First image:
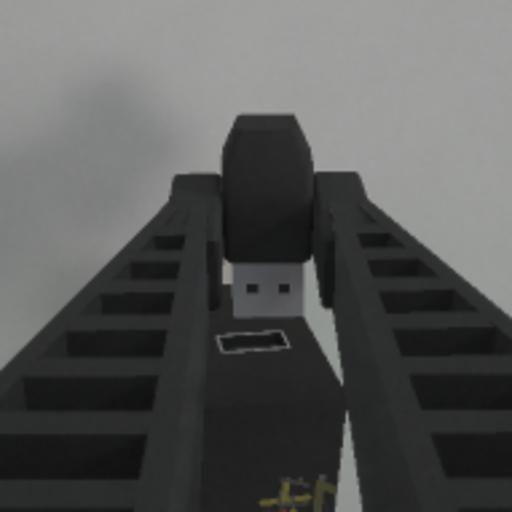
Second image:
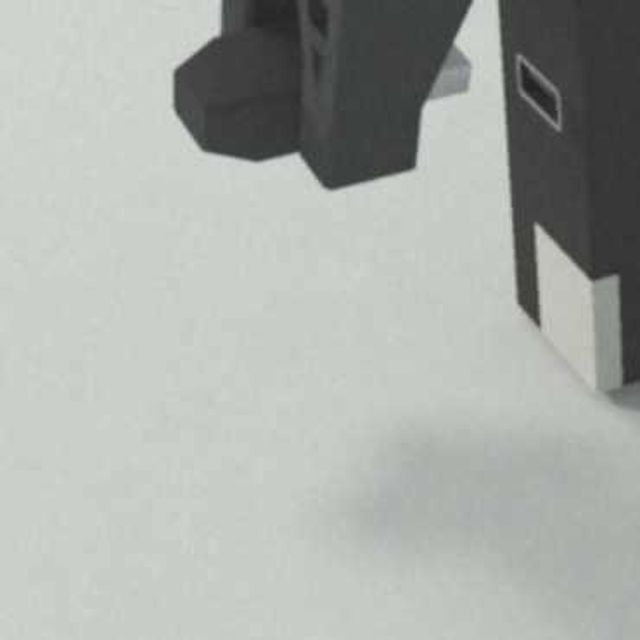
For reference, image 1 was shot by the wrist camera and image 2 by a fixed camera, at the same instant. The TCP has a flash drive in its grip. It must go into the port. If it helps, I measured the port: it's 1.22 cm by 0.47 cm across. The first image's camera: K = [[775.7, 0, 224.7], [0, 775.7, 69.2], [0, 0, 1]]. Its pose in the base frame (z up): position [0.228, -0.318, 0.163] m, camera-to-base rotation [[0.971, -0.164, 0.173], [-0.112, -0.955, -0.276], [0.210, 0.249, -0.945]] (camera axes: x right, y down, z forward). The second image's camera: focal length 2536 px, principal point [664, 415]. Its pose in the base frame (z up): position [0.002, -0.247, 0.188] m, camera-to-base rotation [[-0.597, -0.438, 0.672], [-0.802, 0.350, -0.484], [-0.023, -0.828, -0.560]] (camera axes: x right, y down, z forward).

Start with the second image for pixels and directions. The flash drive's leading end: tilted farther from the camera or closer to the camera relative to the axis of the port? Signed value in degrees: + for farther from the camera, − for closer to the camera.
6
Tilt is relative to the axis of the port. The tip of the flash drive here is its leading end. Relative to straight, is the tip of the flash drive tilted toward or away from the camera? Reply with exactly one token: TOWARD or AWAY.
AWAY
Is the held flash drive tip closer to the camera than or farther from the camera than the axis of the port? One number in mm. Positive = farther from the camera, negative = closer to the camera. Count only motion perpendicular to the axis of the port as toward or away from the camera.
-4.6
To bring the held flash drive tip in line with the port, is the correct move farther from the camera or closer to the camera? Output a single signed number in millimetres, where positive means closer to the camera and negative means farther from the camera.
-4.6
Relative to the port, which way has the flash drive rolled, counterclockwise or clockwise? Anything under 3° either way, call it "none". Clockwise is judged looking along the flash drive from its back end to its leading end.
clockwise
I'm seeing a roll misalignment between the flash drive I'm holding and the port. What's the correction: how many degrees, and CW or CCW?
13° CCW
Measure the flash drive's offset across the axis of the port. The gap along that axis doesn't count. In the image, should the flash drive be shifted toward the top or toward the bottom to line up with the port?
Toward the bottom
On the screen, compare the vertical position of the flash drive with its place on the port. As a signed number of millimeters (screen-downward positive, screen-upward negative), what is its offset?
-7.7 mm
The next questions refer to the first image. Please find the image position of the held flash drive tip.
[268, 310]
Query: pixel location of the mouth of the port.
[252, 341]
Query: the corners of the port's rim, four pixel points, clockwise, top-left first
[218, 336], [280, 332], [287, 346], [223, 351]
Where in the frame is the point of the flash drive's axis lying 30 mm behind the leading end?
[266, 149]
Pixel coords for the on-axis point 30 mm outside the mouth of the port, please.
[264, 192]
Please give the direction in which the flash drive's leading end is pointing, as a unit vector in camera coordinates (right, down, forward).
[0.02, 0.95, 0.31]
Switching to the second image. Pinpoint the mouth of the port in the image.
[538, 92]
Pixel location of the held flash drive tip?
[448, 50]
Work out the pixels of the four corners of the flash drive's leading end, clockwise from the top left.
[428, 9], [473, 63], [469, 92], [425, 38]
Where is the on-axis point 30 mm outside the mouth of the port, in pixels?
[319, 145]
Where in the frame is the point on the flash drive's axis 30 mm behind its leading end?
[226, 101]
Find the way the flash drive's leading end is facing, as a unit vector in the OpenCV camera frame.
[0.85, -0.27, 0.46]
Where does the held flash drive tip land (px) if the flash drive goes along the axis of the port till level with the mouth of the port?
[536, 30]
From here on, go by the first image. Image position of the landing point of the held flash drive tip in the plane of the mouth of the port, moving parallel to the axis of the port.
[263, 371]
